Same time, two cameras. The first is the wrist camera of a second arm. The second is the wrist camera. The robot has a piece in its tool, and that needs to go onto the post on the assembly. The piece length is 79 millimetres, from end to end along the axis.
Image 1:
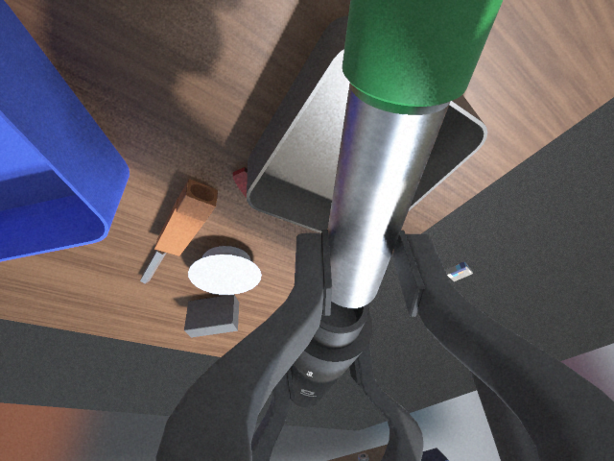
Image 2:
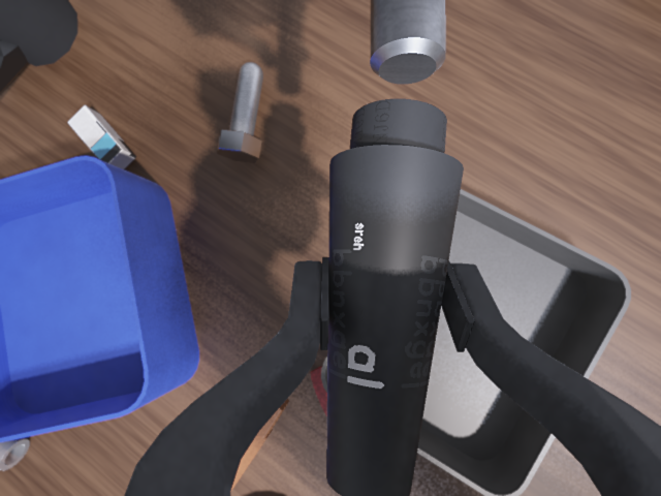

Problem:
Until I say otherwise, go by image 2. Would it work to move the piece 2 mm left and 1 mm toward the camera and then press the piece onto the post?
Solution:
Not yet. That move goes the wrong way. Tilt the piece's back end 5° right, pivoting on its leading end. Shift the piece 2 mm right and 1 mm toward the camera. Then guide it straight on.
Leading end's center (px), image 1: [337, 302]
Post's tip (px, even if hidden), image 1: [348, 285]
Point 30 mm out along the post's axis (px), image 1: [336, 331]
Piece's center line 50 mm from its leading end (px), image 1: [313, 364]
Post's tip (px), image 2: [407, 69]
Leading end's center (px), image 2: [398, 120]
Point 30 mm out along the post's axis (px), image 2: [407, 199]
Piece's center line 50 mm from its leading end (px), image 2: [380, 342]
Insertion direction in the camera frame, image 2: [0.02, -1.00, 0.09]
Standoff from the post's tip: 11 mm
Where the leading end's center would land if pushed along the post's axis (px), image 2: [398, 72]
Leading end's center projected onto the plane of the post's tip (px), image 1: [341, 282]
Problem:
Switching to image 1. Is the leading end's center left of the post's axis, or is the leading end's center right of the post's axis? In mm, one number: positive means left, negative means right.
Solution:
2
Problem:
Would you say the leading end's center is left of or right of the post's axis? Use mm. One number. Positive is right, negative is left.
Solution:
-2
